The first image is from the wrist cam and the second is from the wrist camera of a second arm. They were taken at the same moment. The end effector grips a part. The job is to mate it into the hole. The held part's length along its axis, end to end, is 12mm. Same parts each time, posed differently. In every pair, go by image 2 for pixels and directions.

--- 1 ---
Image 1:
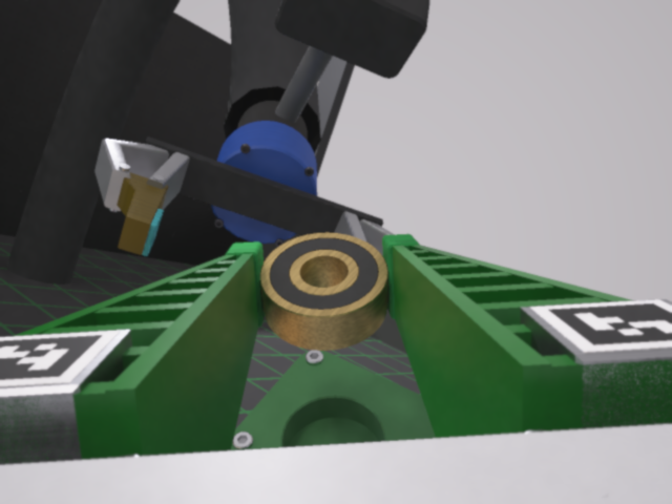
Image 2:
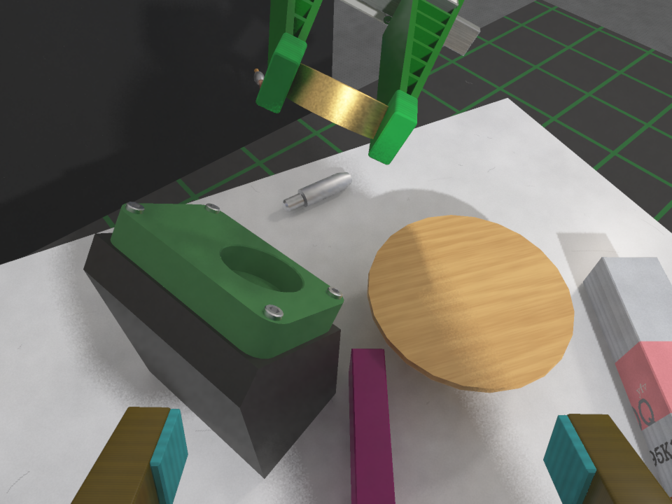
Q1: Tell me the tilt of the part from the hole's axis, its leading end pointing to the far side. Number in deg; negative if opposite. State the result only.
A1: 0
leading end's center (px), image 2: [330, 117]

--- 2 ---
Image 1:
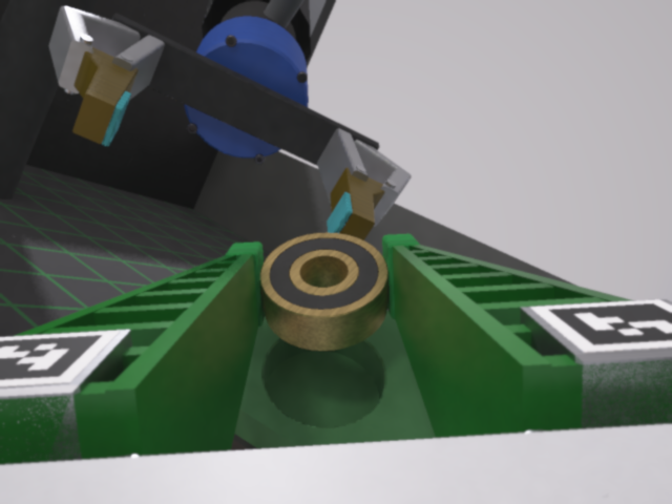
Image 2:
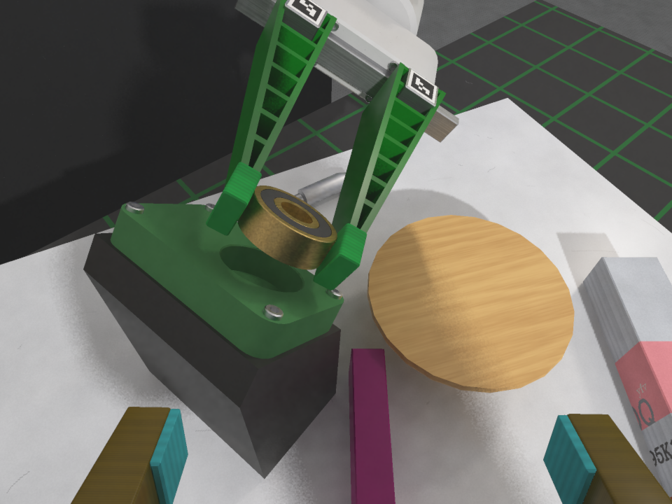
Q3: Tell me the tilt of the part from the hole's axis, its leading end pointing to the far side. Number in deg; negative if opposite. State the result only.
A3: +3
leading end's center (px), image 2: [280, 239]

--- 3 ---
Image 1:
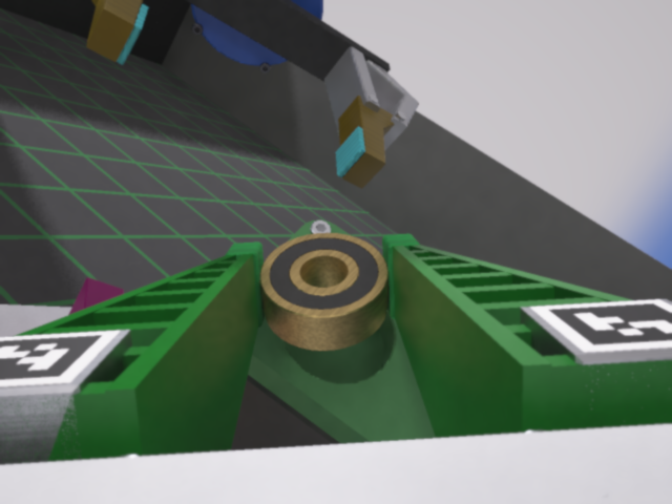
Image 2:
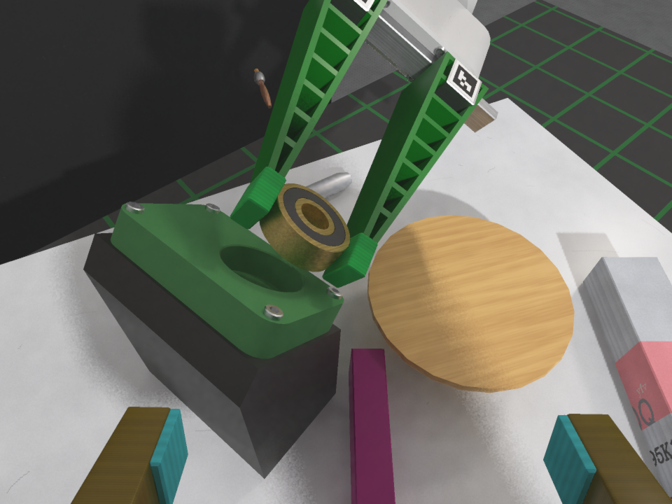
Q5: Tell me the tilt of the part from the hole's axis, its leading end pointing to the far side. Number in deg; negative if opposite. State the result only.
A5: +16
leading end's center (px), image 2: [296, 236]

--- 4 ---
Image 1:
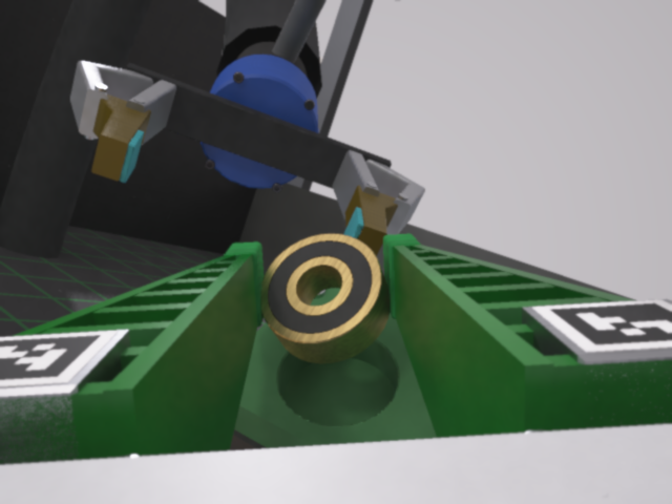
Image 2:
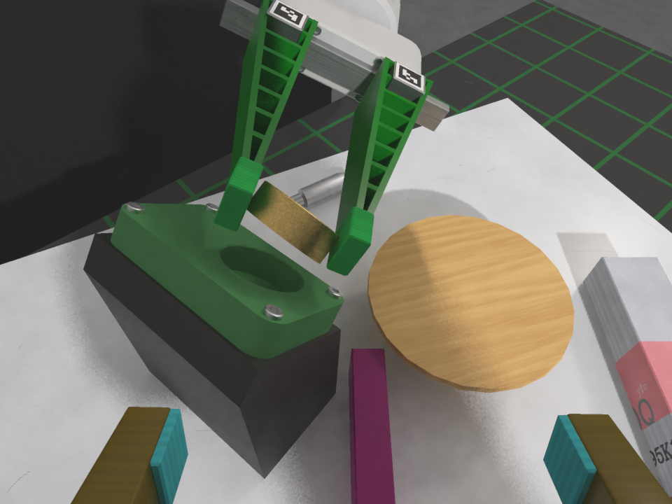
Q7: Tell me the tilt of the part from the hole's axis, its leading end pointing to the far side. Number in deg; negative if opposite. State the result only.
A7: -16
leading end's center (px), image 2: [282, 235]

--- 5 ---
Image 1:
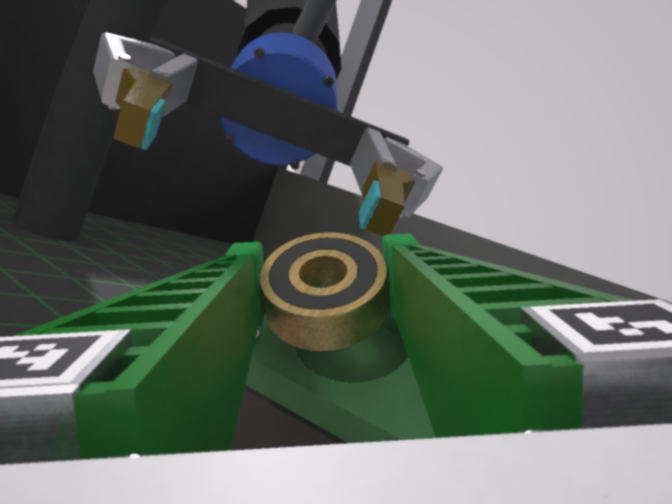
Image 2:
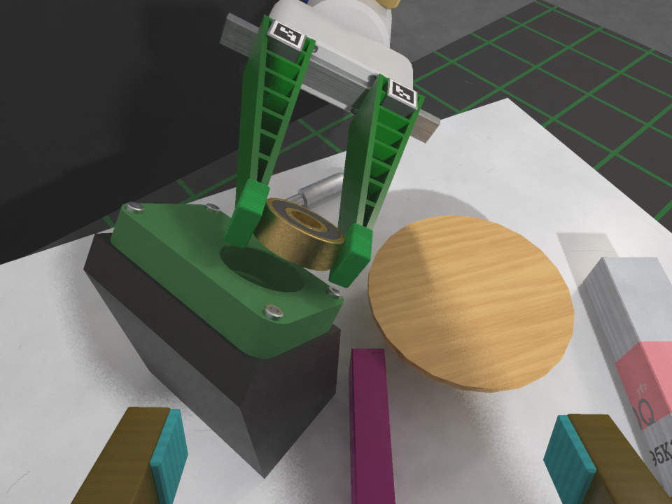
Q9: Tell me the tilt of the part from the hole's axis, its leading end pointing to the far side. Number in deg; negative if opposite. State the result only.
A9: 0
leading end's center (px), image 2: [292, 246]
